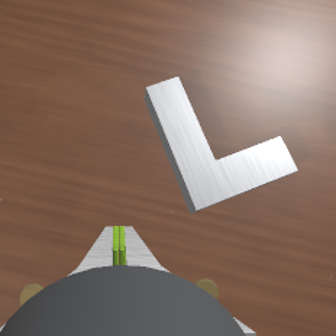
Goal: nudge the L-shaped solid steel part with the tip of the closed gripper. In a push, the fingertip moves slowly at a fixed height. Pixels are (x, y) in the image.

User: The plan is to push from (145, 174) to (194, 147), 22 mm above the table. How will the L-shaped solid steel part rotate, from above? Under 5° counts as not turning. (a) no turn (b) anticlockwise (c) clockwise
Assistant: c

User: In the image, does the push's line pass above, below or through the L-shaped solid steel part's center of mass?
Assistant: Above it

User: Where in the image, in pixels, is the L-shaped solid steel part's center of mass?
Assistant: (207, 152)

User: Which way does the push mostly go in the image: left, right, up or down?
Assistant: right
